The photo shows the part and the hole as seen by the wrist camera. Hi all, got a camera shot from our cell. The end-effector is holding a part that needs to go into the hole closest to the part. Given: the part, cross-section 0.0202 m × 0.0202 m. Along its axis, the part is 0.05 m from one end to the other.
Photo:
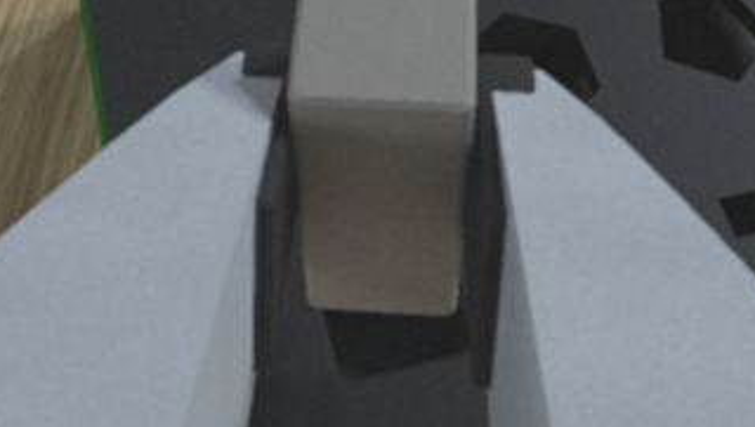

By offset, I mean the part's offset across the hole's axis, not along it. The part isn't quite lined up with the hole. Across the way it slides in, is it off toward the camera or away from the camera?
toward
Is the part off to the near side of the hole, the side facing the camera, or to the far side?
near
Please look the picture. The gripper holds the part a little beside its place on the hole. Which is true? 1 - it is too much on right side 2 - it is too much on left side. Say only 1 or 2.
2
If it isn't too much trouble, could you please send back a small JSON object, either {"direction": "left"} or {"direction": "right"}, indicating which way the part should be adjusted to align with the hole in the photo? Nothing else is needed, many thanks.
{"direction": "right"}
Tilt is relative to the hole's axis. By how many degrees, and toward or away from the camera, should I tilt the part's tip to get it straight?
4 degrees, away from the camera.
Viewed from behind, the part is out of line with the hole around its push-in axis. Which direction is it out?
Clockwise
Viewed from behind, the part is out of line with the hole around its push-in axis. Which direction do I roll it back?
Counterclockwise
